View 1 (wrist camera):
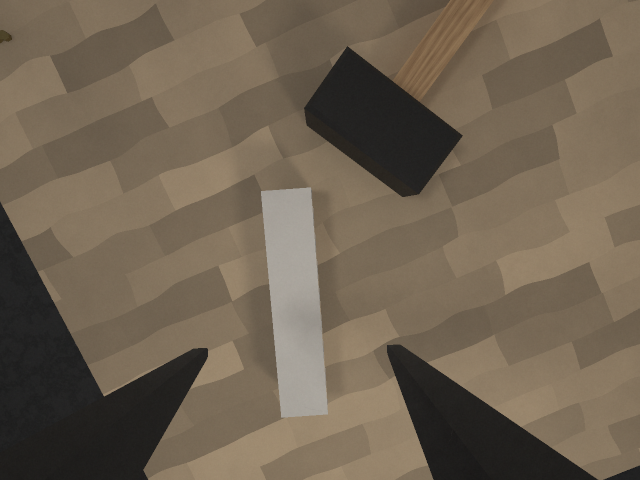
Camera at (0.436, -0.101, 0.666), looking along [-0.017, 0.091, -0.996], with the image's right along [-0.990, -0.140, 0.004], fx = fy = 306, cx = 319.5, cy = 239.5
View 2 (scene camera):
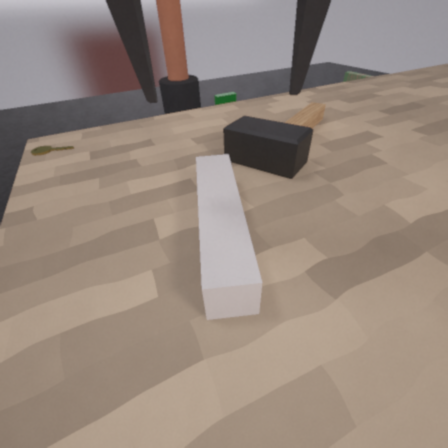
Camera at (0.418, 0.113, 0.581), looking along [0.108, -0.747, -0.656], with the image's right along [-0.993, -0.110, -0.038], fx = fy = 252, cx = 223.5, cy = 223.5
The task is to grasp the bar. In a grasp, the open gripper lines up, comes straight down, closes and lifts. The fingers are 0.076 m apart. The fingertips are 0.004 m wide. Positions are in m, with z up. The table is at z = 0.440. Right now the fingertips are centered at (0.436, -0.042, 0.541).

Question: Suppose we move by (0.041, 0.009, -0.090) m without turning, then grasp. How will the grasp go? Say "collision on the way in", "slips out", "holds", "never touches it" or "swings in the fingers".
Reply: collision on the way in
